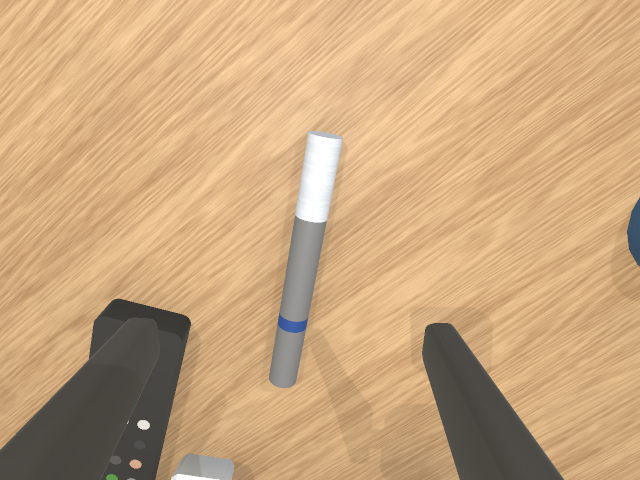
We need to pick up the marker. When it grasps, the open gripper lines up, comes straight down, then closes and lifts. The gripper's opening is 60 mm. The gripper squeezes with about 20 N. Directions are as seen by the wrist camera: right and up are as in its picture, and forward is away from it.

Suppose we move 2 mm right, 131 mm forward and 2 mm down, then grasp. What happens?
It's held firmly, and lifts cleanly.
